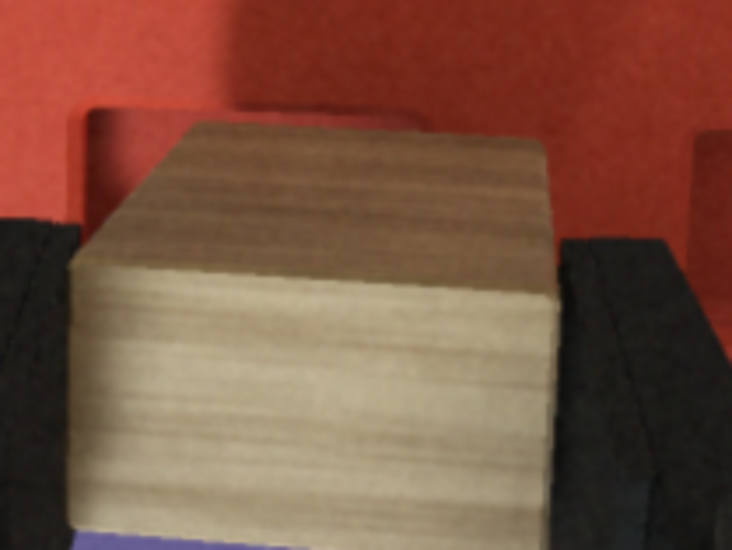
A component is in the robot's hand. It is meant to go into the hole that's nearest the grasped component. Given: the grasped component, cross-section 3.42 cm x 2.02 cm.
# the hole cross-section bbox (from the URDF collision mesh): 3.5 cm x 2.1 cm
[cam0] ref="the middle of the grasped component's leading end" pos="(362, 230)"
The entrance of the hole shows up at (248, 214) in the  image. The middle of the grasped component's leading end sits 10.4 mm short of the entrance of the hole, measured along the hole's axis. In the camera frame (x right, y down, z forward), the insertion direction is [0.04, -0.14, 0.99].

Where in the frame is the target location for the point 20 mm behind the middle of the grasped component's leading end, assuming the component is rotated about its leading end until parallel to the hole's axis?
(359, 297)

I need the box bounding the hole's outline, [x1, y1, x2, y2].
[78, 108, 421, 319]

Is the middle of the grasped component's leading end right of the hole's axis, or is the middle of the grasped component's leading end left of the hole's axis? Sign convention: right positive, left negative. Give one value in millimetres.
11.5

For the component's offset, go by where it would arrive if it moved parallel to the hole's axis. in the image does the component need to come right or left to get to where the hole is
left

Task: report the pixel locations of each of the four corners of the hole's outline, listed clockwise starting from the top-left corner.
(80, 108), (421, 121), (413, 319), (78, 304)

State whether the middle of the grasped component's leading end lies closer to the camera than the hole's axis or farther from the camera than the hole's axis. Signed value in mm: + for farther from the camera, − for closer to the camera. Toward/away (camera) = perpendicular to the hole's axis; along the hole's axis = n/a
-3.4

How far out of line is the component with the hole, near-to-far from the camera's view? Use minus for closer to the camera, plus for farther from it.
-3.4 mm

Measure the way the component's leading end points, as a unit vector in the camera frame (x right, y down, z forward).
[0.11, -0.12, 0.99]

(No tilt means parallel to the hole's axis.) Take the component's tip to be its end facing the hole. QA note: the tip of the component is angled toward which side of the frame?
Right

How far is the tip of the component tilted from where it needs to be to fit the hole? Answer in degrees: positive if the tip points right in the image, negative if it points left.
+4°

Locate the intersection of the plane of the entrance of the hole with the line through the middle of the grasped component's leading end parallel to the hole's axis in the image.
(363, 201)

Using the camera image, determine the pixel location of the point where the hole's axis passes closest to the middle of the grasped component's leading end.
(239, 244)

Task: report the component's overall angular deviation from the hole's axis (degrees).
4
